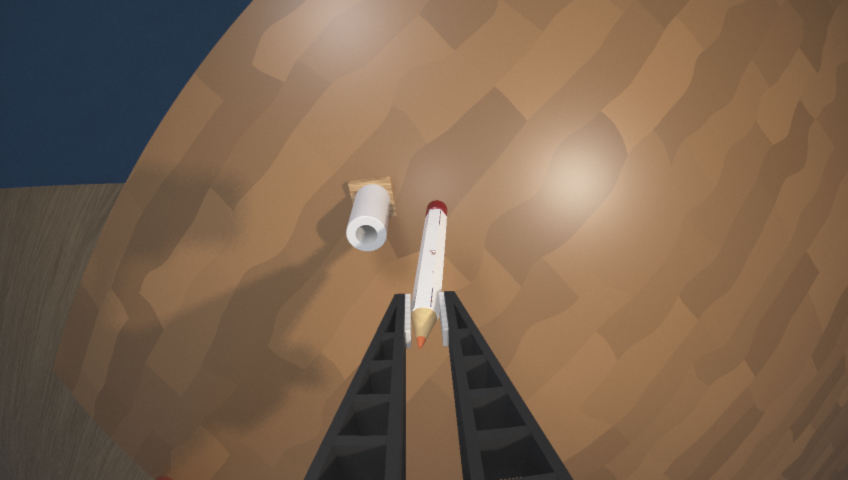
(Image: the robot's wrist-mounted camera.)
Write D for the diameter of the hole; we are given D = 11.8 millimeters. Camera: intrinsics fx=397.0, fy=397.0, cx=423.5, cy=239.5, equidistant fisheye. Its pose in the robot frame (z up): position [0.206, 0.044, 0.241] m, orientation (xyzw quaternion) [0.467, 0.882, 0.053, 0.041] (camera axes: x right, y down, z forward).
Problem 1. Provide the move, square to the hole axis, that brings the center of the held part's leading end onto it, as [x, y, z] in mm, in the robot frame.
[34.6, -21.4, -5.2]

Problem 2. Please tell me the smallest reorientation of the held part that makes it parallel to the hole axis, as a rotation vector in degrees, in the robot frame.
[-5, -4, 3]

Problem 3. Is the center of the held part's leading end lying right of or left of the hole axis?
right

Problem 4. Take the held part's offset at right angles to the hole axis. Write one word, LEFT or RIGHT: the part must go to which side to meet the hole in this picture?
LEFT

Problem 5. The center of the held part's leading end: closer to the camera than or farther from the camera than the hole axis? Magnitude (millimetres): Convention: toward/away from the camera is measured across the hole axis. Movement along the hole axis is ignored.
20.0 mm closer

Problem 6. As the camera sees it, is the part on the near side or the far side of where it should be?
the near side

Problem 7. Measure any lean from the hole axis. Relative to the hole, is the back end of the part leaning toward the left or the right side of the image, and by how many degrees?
Toward the left side, 7 degrees

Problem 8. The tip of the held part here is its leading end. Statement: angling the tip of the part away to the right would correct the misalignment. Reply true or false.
false

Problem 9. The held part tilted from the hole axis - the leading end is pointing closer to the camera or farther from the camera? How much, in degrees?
1° closer

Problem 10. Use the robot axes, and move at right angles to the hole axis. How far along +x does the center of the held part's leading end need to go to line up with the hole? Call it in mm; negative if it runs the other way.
34.6

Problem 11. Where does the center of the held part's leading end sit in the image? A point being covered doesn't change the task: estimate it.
(437, 208)

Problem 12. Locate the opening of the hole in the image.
(366, 234)

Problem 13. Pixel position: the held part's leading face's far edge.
(436, 215)

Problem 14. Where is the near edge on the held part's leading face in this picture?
(437, 201)

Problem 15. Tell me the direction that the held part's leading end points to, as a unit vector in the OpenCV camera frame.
[0.08, -0.53, 0.85]

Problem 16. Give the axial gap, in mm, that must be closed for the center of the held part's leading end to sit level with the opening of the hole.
5.8 mm

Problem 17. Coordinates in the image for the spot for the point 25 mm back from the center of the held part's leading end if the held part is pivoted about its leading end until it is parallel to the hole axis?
(440, 234)

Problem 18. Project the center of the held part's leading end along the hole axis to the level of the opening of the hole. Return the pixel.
(436, 203)

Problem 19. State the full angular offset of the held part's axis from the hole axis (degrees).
7
